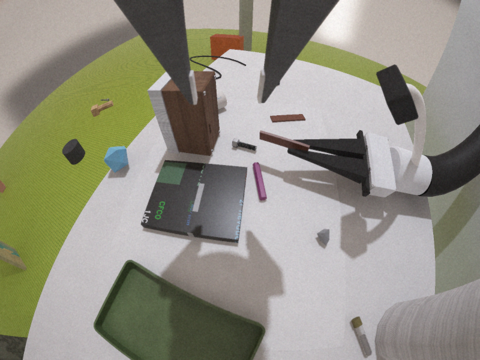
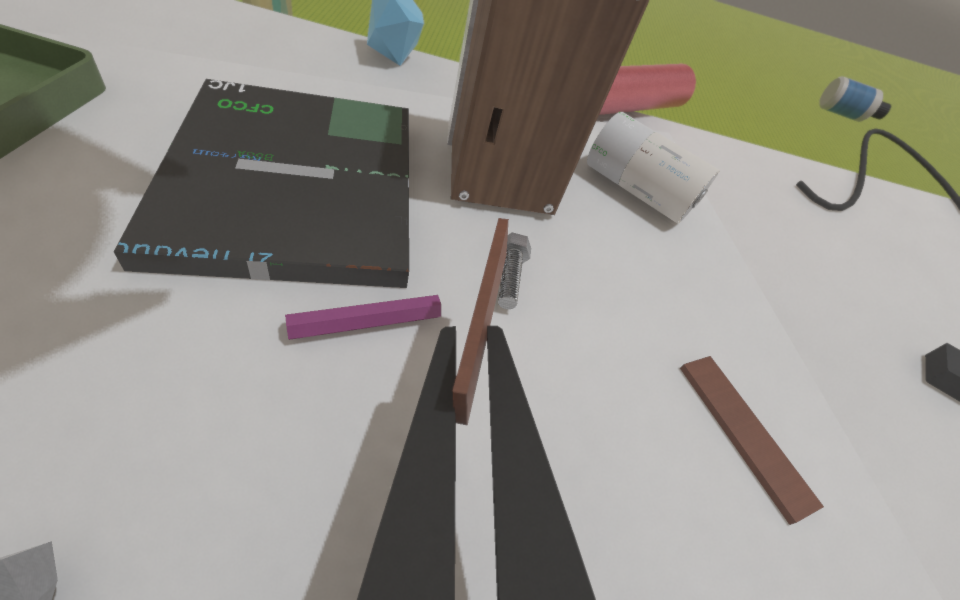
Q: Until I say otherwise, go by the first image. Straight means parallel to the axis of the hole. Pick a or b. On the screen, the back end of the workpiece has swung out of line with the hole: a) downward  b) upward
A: a

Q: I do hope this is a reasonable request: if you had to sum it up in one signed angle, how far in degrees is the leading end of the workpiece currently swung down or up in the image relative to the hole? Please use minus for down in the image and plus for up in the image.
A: +8°

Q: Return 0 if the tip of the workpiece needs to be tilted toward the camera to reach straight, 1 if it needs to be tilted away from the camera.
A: 0
